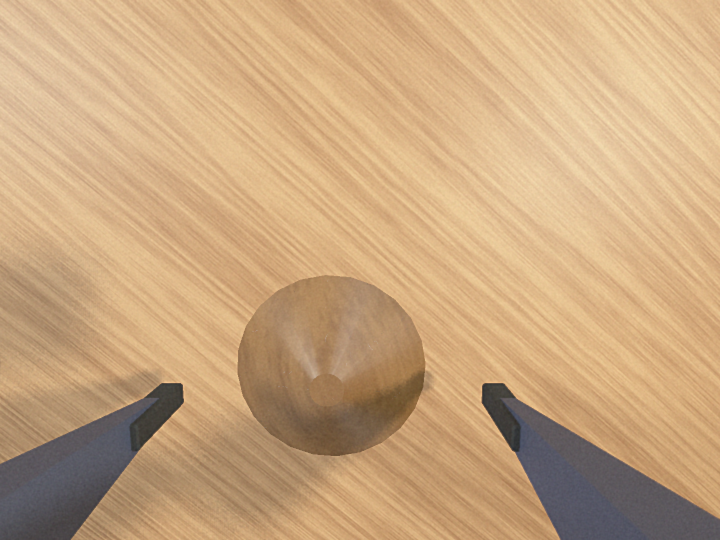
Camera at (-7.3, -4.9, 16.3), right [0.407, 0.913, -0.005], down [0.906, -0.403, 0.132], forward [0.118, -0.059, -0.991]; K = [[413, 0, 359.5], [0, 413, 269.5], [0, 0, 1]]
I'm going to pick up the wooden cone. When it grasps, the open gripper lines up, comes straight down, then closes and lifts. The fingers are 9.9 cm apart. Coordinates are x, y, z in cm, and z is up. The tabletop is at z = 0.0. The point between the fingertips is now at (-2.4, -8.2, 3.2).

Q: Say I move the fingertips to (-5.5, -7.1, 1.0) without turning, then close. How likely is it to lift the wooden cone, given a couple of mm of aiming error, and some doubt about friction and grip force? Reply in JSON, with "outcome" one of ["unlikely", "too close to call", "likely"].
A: {"outcome": "unlikely"}
